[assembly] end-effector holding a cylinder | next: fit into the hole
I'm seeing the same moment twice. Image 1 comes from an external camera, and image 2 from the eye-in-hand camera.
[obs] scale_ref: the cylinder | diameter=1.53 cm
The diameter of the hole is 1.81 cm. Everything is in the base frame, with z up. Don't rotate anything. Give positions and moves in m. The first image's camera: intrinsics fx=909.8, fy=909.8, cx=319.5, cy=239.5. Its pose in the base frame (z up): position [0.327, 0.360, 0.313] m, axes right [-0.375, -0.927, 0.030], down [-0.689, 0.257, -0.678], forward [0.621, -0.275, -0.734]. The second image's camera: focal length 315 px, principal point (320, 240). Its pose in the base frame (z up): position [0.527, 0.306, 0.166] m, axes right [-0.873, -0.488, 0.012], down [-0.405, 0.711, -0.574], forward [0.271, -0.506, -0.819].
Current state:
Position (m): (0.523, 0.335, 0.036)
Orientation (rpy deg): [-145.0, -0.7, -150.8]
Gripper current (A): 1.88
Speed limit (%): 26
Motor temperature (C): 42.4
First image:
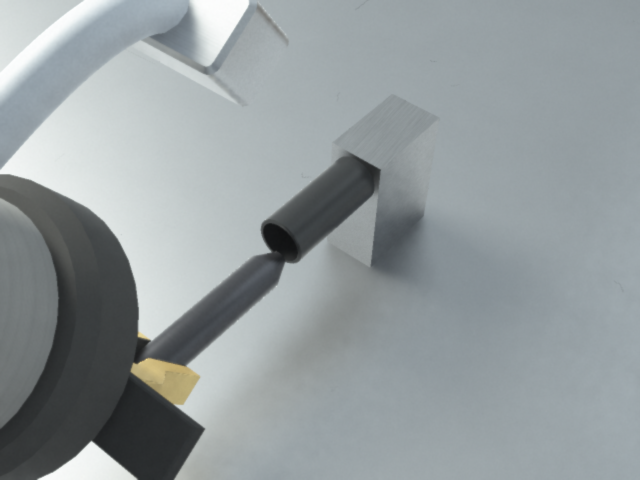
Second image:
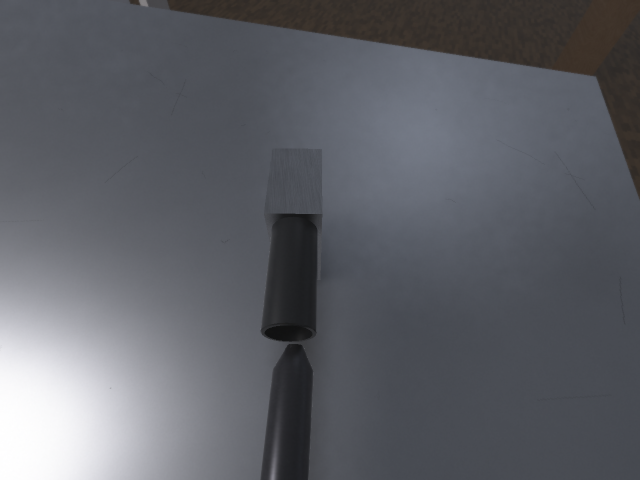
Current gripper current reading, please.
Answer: 1.88 A

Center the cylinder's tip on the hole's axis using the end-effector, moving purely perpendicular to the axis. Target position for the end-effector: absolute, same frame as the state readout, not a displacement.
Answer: (0.525, 0.336, 0.041)
